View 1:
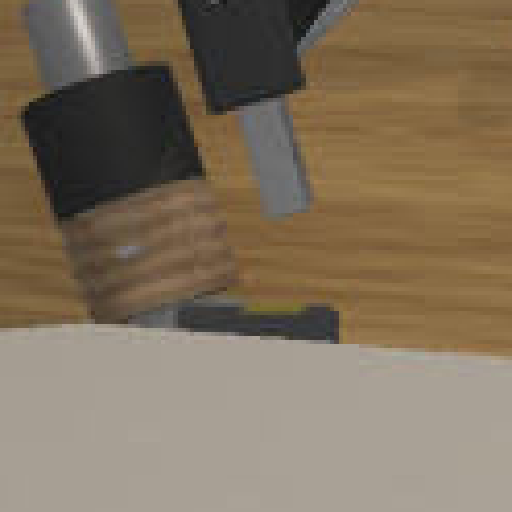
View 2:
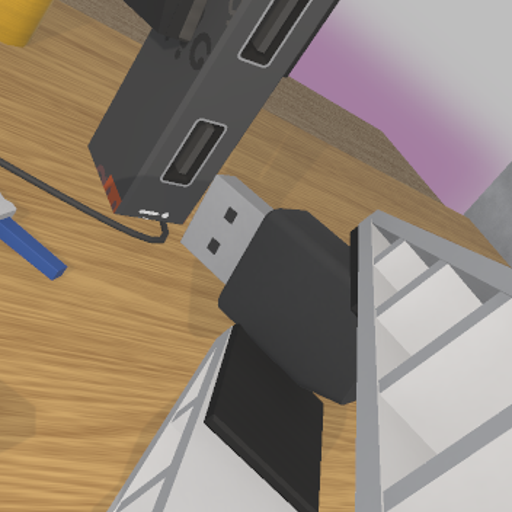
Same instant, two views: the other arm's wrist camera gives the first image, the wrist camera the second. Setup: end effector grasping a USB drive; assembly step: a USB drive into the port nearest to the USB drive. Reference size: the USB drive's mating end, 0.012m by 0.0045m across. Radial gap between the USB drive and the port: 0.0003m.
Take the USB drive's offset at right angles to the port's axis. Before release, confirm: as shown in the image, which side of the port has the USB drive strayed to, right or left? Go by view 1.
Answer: Right

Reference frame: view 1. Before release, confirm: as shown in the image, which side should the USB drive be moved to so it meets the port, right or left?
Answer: Left

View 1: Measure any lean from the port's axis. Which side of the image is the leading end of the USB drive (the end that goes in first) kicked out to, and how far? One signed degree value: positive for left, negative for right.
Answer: -16°

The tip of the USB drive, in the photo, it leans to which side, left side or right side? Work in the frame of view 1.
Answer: right

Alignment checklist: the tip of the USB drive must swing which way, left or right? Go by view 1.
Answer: left

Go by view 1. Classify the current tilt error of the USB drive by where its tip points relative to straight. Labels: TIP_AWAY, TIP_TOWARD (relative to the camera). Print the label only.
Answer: TIP_AWAY
